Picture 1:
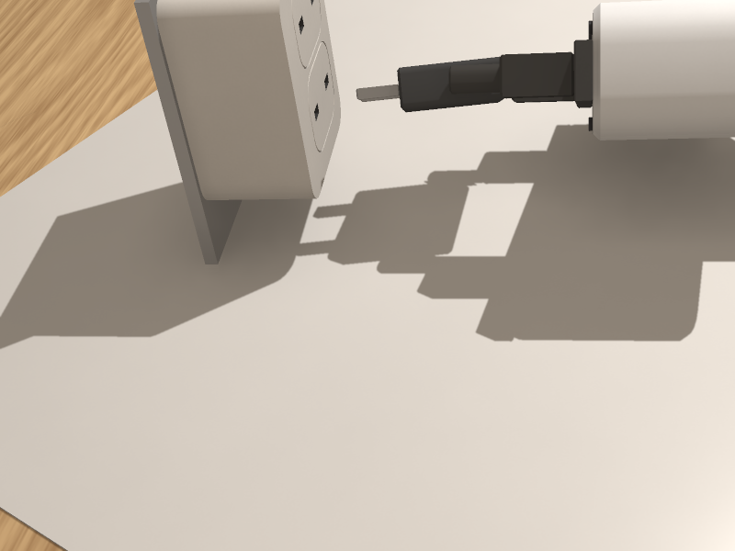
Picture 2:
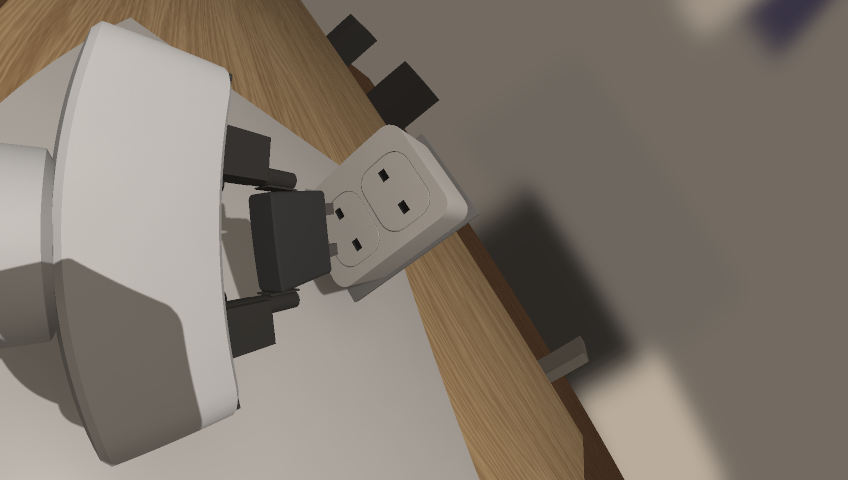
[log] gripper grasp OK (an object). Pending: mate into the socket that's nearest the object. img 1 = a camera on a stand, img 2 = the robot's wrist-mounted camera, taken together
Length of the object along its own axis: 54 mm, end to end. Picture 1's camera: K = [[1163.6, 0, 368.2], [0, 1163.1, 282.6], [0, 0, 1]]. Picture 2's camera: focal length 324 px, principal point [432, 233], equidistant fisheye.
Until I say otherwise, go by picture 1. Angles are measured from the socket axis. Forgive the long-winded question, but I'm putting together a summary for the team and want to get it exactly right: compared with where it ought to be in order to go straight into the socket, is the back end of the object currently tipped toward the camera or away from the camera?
Away

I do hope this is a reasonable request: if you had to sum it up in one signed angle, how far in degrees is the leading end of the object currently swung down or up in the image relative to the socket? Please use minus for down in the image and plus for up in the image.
-4°
